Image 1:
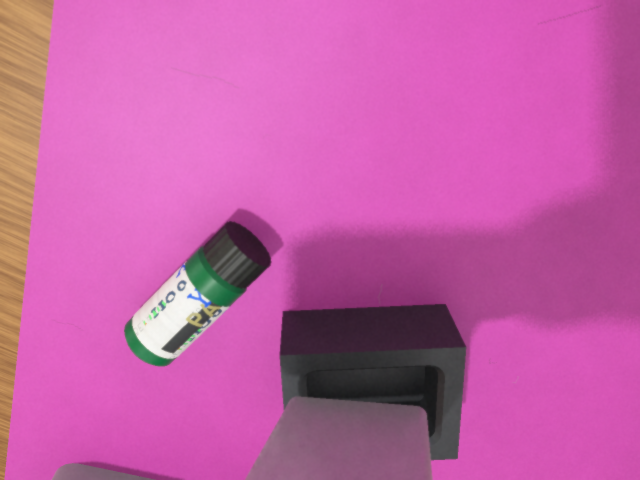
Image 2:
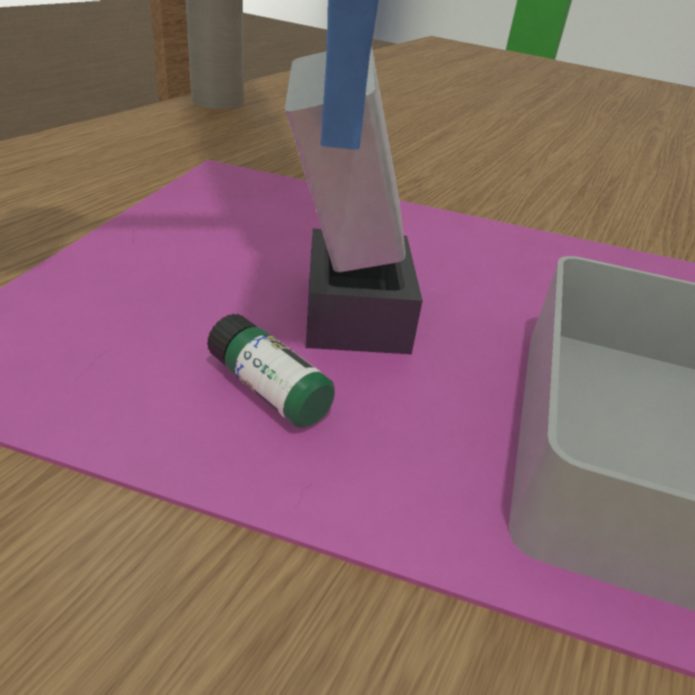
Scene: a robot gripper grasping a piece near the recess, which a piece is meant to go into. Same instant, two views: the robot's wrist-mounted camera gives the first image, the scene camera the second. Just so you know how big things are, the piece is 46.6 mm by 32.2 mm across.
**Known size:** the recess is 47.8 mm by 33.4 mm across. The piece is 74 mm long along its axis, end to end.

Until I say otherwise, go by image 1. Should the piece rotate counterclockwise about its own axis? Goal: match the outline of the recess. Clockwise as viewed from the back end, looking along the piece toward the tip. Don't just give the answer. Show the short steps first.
Across its tip, its midline runs from (287, 441) to (425, 454)
Matched to the recess, that would run from (287, 443) to (425, 451)
So it's rolled about 2° clockwise
Answer: Yes
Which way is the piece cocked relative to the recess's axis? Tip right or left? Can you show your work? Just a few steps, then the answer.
Tip at (355, 447)
10 mm back along its center line: (352, 461)
If it were straight, that would be at (357, 470)
The difference has a component of 4.2 px left
At about 3.13 px/mm, that's 4.2 / 3.13 = 1.3 mm
Its back end leans asin(1.3 / 10) = 7° that way, so its tip points right
Answer: Right
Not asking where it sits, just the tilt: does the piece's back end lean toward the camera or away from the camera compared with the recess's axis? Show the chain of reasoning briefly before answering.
Tip at (355, 447)
10 mm back along its center line: (352, 461)
If it were straight, that would be at (357, 470)
The difference has a component of 7.8 px toward the camera
At about 2.38 px/mm, that's 7.8 / 2.38 = 3.3 mm
Its back end leans asin(3.3 / 10) = 19° that way, so its tip points away from the camera
Answer: Toward
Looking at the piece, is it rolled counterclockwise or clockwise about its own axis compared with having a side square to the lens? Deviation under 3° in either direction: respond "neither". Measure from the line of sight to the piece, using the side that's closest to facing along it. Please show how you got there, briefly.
Across its tip, its midline runs from (287, 441) to (425, 454)
Square to the camera, that would run from (288, 430) to (424, 465)
So it's rolled about 9° counterclockwise
Answer: Counterclockwise
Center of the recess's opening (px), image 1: (372, 409)
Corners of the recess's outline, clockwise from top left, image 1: (305, 375), (440, 369), (435, 442), (310, 448)
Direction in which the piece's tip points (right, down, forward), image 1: [0.16, -0.08, 0.98]
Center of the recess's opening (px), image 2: (362, 261)
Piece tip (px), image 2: (368, 234)
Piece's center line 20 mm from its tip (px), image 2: (359, 197)
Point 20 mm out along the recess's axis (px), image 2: (367, 223)
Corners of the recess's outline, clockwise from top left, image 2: (329, 236), (392, 241), (401, 289), (329, 284)
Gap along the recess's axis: 18.4 mm
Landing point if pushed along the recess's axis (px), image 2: (363, 269)
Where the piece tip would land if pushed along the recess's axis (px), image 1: (350, 410)
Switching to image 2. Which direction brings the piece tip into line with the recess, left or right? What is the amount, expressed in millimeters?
0.8 mm left
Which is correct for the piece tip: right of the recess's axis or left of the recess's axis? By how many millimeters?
0.8 mm right
